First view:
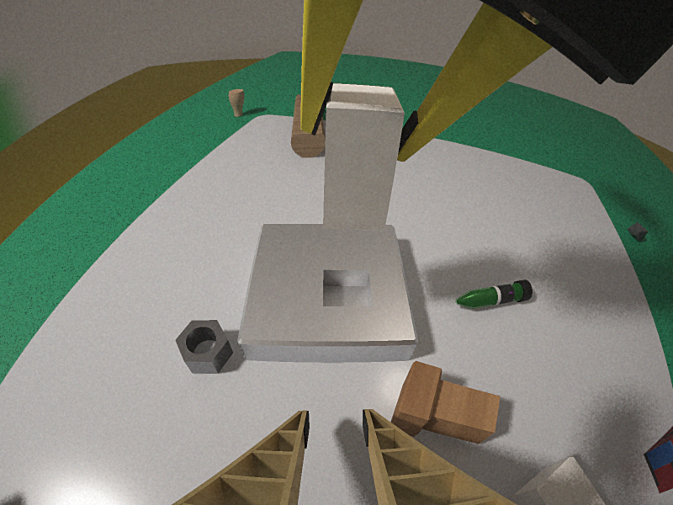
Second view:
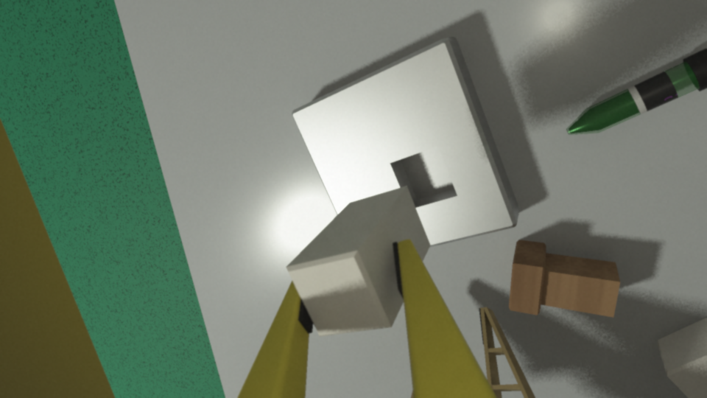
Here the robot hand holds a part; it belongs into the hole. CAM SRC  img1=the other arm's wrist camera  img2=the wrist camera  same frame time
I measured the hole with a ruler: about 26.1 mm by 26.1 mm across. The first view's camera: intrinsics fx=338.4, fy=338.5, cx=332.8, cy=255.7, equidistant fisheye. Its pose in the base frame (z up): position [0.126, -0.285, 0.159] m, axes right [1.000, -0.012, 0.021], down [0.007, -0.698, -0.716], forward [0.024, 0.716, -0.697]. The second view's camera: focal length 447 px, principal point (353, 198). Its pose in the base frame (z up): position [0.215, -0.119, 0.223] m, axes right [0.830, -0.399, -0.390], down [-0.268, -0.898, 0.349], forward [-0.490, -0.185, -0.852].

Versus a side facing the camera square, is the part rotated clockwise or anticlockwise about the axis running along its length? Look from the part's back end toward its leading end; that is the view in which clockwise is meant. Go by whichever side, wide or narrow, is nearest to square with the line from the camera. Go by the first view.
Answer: anticlockwise
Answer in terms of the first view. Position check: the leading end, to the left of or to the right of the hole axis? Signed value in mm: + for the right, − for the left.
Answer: 0
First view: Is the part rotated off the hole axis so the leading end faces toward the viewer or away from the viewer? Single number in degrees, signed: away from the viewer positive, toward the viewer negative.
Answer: 2
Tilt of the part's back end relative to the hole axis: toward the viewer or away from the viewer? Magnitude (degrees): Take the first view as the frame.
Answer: toward, 2 degrees
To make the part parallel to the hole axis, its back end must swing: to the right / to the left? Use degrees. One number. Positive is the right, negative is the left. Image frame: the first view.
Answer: -1
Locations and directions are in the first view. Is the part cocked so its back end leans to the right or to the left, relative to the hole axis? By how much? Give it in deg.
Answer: right, 1 degree
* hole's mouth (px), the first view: (347, 287)
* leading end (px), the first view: (352, 212)
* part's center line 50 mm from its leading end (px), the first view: (362, 104)
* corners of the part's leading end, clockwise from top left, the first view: (327, 196), (376, 198), (380, 230), (325, 228)
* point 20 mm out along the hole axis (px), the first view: (349, 261)
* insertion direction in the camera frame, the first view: [-0.02, 0.72, 0.70]
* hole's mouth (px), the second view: (423, 179)
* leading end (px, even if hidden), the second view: (390, 222)
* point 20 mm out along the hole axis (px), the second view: (411, 192)
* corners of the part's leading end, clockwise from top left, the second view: (354, 203), (406, 188), (427, 241), (375, 252)
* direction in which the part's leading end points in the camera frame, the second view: [0.36, -0.37, 0.85]
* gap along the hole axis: 52 mm
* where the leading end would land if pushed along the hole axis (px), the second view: (423, 180)
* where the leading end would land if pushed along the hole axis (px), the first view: (347, 288)
